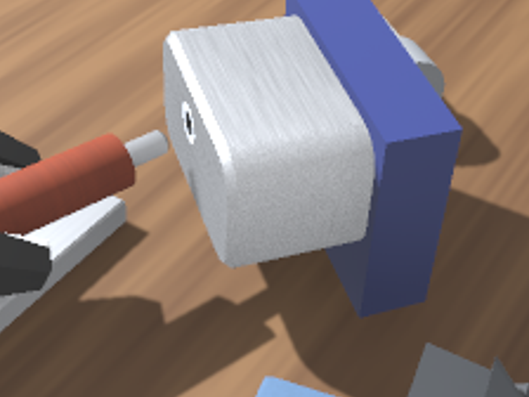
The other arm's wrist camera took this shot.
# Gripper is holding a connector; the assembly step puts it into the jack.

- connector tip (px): [164, 140]
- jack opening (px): [188, 123]
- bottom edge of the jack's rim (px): [191, 136]
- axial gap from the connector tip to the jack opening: 4.4 mm
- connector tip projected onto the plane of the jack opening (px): [184, 137]
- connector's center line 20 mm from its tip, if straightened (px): [69, 156]

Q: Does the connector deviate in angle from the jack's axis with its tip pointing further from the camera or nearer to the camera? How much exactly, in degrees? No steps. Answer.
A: further, 15 degrees

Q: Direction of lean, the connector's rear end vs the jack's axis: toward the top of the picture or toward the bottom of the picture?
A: down

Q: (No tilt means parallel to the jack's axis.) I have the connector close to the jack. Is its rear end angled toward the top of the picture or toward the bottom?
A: Bottom

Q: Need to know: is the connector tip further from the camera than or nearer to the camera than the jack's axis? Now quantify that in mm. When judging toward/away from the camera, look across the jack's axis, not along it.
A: Unclear from this view: somewhere between 2.0 mm further and 14.0 mm further. A closer look or another angle would help.
